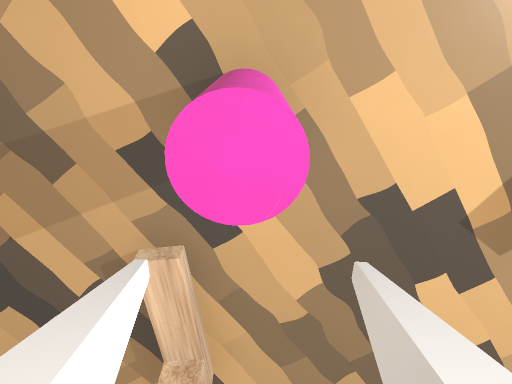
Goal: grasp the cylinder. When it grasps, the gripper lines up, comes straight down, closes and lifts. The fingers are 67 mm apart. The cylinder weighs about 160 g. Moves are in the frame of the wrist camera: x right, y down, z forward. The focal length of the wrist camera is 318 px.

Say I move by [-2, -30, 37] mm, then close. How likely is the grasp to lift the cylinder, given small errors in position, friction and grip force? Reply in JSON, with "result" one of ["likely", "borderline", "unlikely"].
{"result": "borderline"}
